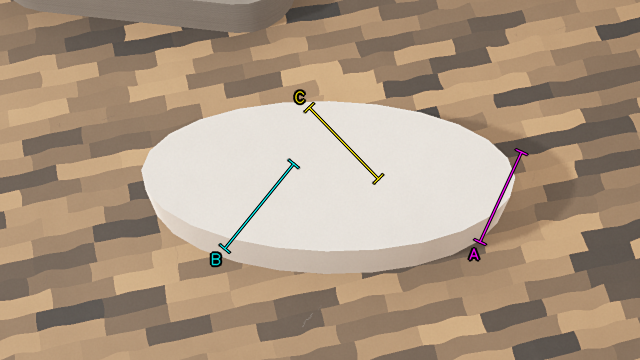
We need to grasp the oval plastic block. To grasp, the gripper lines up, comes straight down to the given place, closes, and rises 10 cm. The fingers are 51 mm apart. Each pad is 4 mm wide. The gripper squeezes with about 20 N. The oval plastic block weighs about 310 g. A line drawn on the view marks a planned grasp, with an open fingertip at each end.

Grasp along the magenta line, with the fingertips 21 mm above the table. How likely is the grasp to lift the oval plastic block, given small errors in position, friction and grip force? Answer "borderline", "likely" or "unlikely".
unlikely
